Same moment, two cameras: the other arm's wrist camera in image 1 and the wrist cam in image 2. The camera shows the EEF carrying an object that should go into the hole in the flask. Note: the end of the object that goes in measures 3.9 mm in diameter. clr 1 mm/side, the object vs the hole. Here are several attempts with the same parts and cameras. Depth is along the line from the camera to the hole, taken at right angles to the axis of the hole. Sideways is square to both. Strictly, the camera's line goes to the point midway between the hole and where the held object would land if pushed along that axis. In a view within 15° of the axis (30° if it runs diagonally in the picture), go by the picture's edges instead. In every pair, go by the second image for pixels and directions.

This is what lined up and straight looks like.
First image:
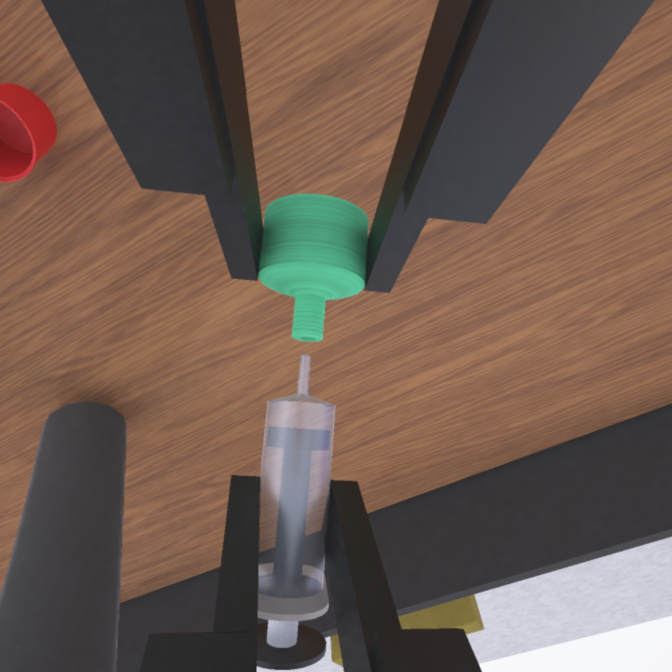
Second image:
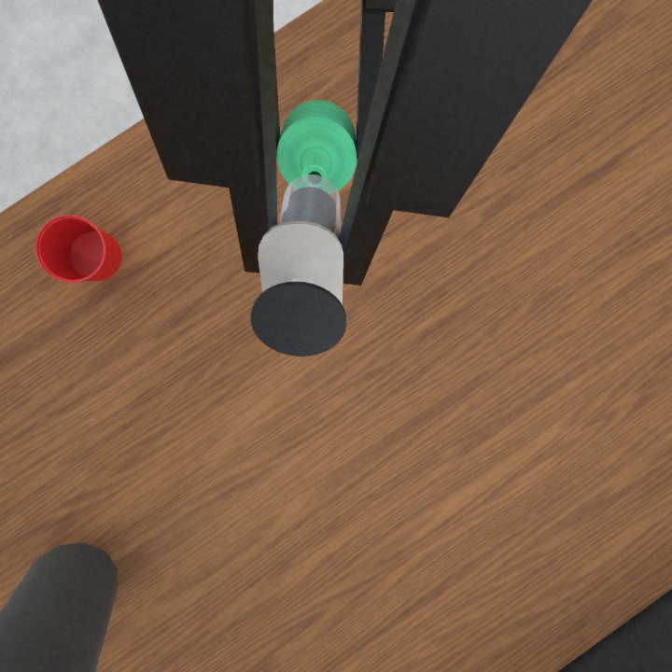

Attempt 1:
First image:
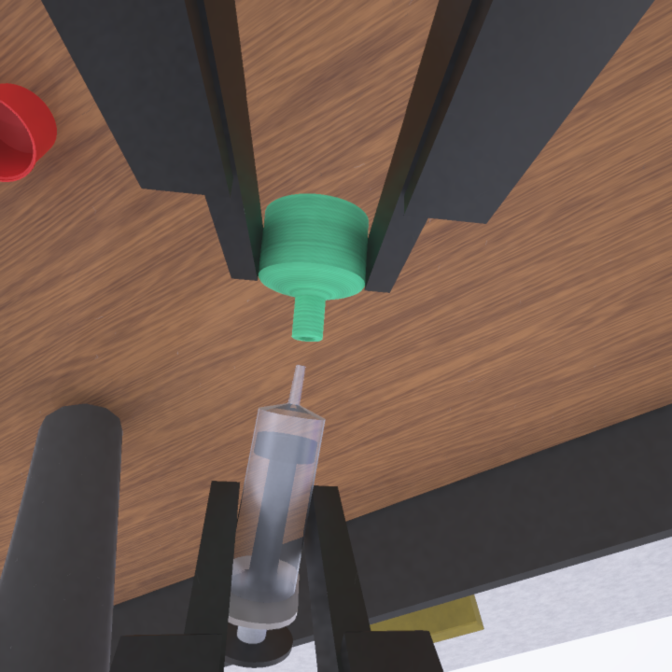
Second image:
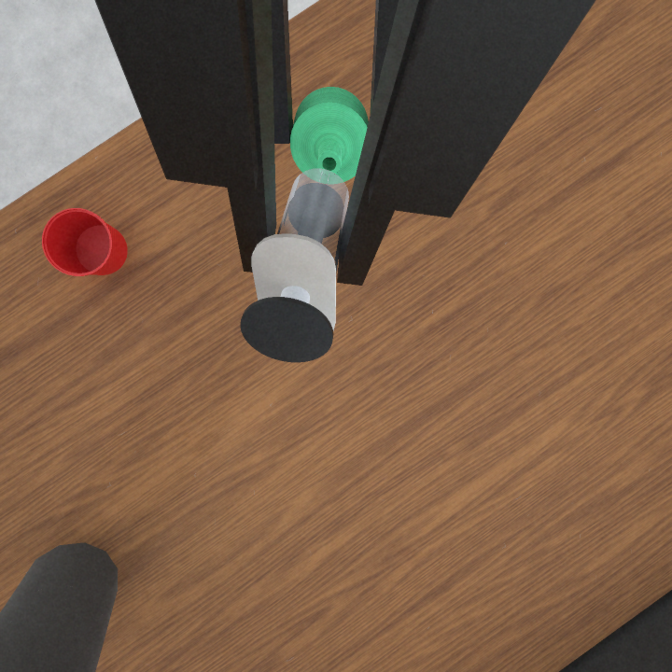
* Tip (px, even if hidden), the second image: [325, 173]
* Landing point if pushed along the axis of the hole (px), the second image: [326, 164]
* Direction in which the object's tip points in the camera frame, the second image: [0.11, -0.76, 0.64]

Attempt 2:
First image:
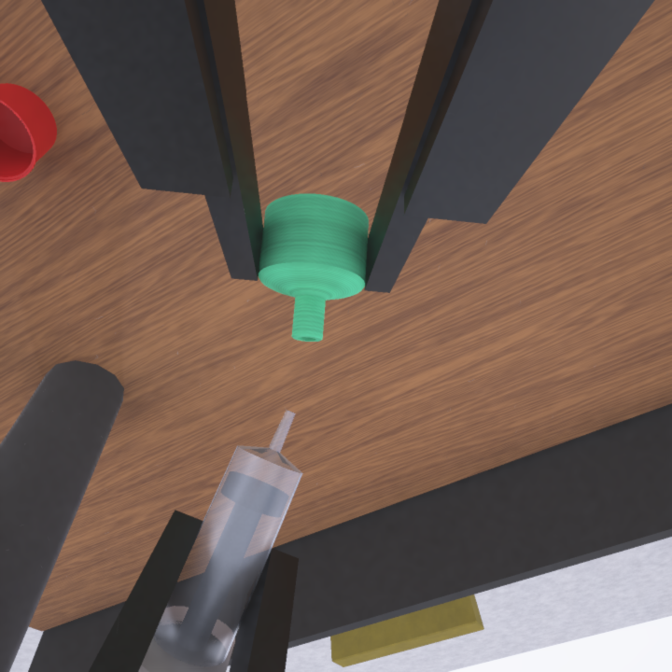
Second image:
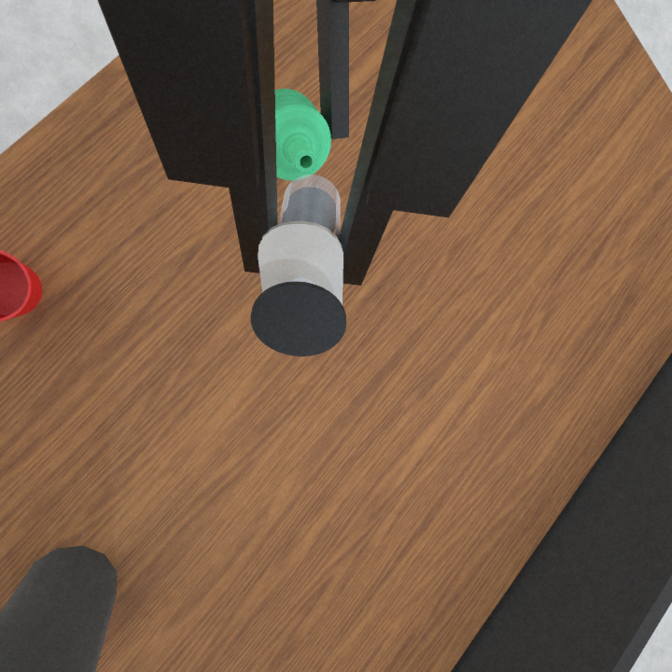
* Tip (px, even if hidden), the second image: [314, 183]
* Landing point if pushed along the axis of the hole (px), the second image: [299, 159]
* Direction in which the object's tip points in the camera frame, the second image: [0.01, -0.69, 0.72]
